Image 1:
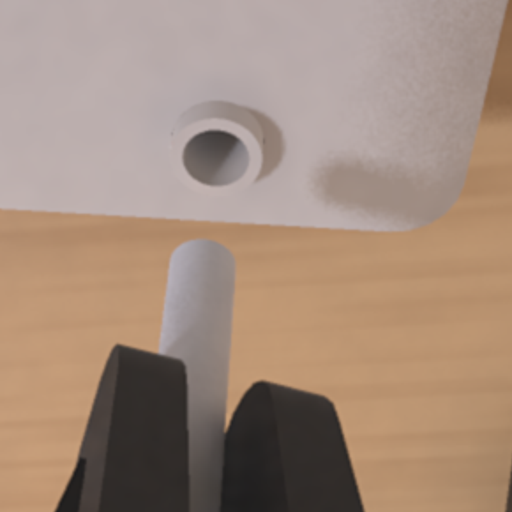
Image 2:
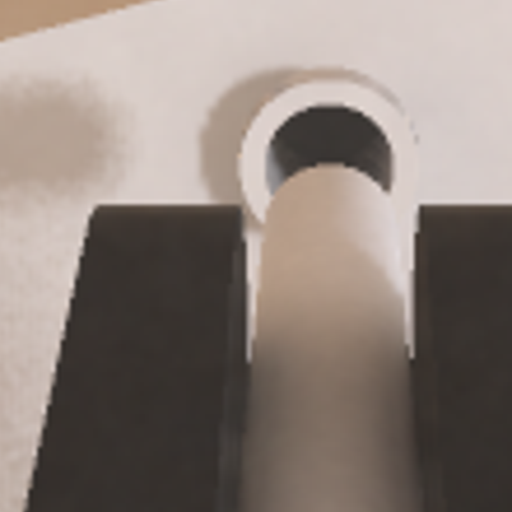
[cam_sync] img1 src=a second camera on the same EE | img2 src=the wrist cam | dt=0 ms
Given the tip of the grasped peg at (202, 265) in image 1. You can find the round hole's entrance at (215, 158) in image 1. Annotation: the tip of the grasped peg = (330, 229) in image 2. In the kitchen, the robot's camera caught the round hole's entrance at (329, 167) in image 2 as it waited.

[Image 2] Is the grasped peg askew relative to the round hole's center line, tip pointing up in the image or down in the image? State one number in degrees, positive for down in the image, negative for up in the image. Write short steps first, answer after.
Tip at (330, 229)
30 mm back along its center line: (330, 477)
If it were straight, that would be at (334, 472)
The difference has a component of 5.3 px down in the image
At about 28.74 px/mm, that's 5.3 / 28.74 = 0.2 mm
Its tail end leans asin(0.2 / 30) = 0° that way
Final answer: 0

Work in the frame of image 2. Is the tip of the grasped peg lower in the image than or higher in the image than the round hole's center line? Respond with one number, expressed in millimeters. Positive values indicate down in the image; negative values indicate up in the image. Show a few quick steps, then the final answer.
Tip at (330, 229), round hole at (329, 167)
Gap along the axis ≈ 15.0 mm
Pushed straight in, it lands at (328, 150)
Its miss has a component of 17.1 px up in the image
Scale that way ≈ 19.36 px/mm
Offset = 17.1 / 19.36 = 0.9 mm
Final answer: -0.9

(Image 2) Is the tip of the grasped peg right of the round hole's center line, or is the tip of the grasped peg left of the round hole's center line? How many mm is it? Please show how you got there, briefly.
Tip at (330, 229), round hole at (329, 167)
Gap along the axis ≈ 15.0 mm
Pushed straight in, it lands at (328, 150)
Its miss has a component of 0.5 px left
Scale that way ≈ 19.87 px/mm
Offset = 0.5 / 19.87 = 0.0 mm
Final answer: 0.0 mm

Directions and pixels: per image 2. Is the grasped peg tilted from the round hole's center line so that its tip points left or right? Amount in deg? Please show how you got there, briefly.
Tip at (330, 229)
30 mm back along its center line: (330, 477)
If it were straight, that would be at (334, 472)
The difference has a component of 4.2 px left
At about 30.74 px/mm, that's 4.2 / 30.74 = 0.1 mm
Its tail end leans asin(0.1 / 30) = 0° that way
Final answer: 0°

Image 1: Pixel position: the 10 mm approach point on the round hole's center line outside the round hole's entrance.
(209, 222)

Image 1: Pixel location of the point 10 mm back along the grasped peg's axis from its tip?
(195, 343)

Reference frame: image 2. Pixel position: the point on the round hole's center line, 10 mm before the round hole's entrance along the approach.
(330, 219)

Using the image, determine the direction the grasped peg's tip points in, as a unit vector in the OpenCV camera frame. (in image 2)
[0.00, -0.31, 0.95]

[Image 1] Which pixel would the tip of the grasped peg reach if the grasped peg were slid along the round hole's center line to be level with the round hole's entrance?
(213, 165)

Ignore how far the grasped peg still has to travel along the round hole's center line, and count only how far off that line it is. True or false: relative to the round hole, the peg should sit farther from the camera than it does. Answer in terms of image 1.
False

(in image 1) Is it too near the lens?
No
